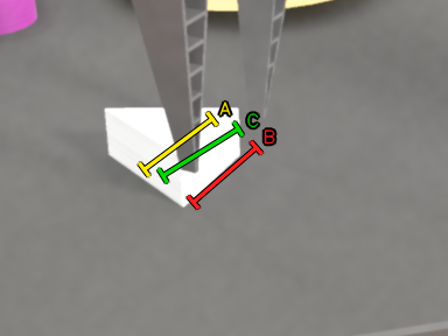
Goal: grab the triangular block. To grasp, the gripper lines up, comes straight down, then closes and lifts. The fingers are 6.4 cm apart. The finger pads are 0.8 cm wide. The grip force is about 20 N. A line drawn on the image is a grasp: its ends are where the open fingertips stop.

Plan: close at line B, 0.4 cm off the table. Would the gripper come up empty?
Yes
